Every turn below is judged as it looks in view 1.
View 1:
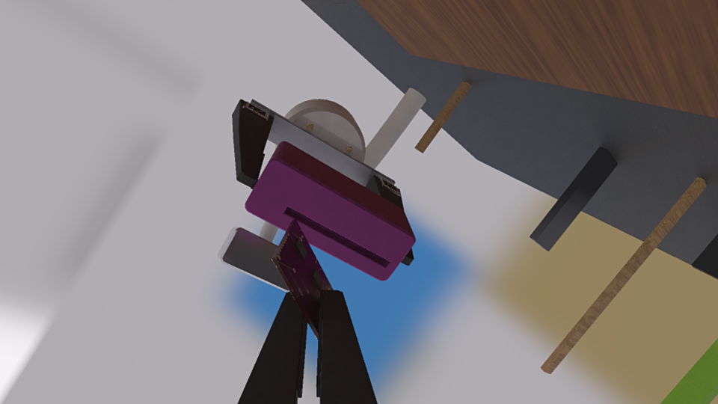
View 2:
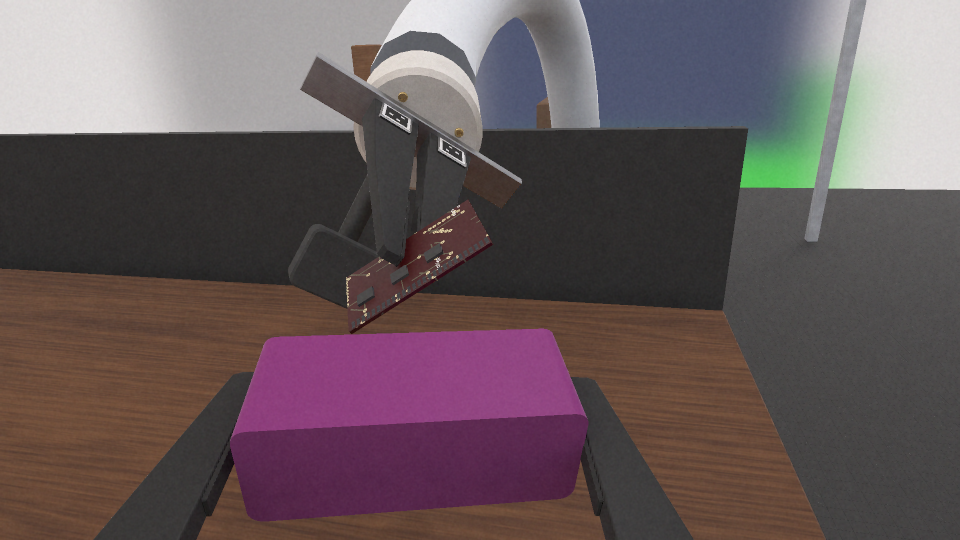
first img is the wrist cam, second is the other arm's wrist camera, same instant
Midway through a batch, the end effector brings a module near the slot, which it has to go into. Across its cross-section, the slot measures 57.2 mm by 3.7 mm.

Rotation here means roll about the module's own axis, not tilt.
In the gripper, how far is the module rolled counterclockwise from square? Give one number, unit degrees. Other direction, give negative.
+25.7
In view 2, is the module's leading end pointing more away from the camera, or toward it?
toward
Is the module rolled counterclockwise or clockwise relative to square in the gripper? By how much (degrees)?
25.7° counterclockwise
